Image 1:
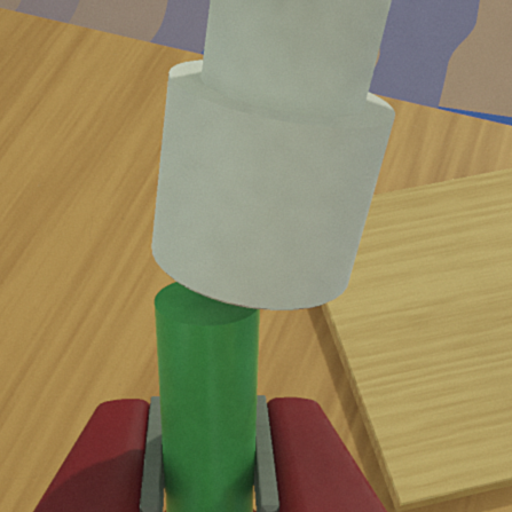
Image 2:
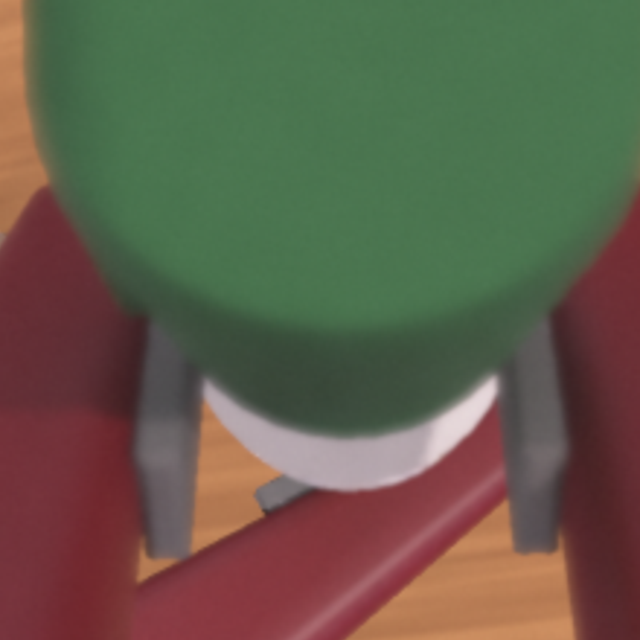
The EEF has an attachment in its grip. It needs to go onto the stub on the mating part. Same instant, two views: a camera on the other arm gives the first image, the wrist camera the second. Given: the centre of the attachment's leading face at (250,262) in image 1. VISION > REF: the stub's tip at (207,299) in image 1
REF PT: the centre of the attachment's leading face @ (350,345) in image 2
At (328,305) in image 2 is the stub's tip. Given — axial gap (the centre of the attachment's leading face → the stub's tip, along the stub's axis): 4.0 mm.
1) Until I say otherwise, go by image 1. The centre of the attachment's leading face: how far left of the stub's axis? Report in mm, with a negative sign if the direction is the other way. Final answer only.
-4.0
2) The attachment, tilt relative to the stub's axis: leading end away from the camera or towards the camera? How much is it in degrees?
away, 0.9 degrees
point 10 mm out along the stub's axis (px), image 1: (206,197)
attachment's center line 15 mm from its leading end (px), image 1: (282,91)
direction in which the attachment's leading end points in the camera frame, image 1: [-0.16, 0.79, 0.59]
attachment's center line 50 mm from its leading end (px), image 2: (348,204)
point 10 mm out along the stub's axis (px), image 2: (318,263)
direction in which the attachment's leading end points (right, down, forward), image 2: [-0.03, 0.14, 0.99]
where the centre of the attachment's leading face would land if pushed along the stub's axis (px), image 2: (353,359)
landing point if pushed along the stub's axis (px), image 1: (249,301)
